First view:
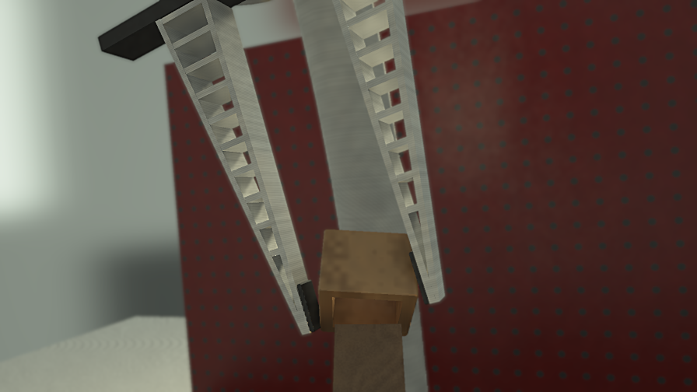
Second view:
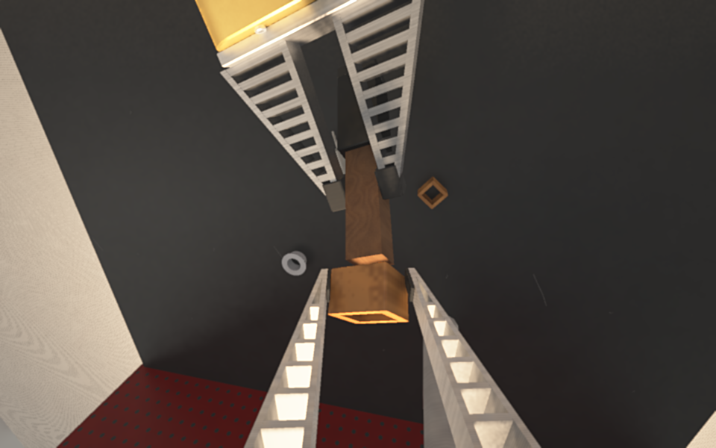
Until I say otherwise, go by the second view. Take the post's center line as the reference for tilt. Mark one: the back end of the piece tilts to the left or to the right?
left

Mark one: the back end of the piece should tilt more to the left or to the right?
right

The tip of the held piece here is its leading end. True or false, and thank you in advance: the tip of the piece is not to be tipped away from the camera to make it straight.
True

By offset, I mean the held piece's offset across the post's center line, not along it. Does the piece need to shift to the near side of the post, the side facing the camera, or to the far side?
far

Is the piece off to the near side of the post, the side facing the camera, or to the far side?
near
